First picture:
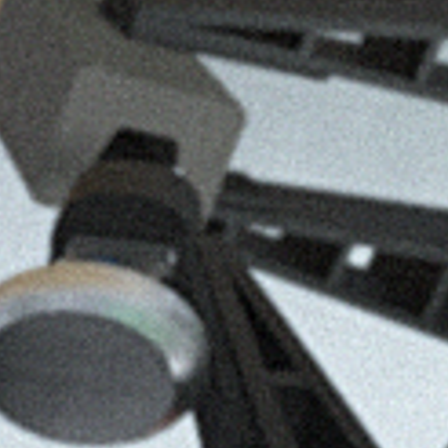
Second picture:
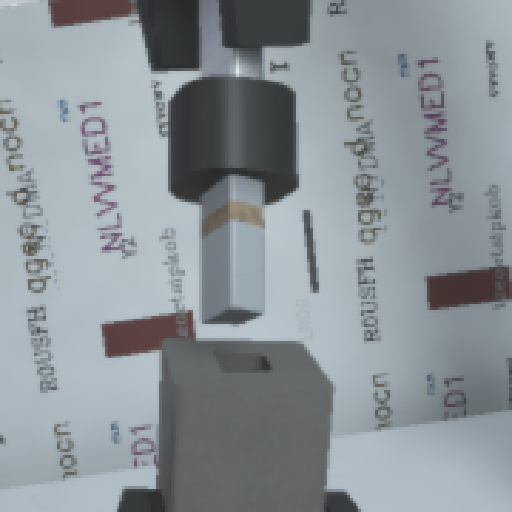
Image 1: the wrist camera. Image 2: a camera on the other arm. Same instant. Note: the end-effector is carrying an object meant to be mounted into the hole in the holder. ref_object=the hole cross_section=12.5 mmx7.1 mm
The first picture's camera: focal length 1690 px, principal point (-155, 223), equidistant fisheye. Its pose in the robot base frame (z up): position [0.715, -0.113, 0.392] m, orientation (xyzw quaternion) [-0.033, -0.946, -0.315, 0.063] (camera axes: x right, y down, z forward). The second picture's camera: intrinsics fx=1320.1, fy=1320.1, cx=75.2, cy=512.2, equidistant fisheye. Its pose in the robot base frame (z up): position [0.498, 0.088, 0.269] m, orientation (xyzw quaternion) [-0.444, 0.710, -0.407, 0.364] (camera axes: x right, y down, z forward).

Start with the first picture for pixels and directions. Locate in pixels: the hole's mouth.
(140, 156)

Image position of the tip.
(149, 184)

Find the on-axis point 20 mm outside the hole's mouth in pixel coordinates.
(186, 220)

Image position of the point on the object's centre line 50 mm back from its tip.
(98, 320)

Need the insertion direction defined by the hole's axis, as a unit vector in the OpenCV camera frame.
[-0.13, -0.44, 0.89]

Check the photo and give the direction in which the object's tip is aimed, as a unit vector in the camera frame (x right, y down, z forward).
[0.27, -0.31, 0.91]

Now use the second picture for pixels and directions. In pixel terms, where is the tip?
(234, 317)

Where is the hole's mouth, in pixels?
(243, 361)

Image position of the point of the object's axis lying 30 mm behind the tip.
(232, 109)

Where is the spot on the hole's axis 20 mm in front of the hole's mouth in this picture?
(249, 215)

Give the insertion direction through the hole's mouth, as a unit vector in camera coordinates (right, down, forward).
[-0.01, 0.94, 0.35]

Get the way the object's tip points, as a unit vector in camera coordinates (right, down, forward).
[-0.02, 1.00, -0.07]

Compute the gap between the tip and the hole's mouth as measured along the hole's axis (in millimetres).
6 mm

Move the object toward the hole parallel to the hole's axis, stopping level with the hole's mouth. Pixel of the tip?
(232, 361)

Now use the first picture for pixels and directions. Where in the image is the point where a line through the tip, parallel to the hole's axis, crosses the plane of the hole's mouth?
(136, 165)

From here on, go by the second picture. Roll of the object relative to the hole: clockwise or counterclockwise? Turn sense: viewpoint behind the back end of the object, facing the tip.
counterclockwise

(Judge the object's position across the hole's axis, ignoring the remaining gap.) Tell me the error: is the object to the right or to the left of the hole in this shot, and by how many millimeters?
To the left, 1 millimeter

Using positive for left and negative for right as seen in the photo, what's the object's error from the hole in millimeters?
+1 mm

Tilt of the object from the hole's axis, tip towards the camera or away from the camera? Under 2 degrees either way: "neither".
towards

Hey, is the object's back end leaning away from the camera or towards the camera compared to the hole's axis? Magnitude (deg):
away, 25 degrees

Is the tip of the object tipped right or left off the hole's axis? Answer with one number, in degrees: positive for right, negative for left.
3

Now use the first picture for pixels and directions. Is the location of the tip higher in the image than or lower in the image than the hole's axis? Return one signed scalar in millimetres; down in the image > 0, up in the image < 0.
1

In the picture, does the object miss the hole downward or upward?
It misses downward in the picture.
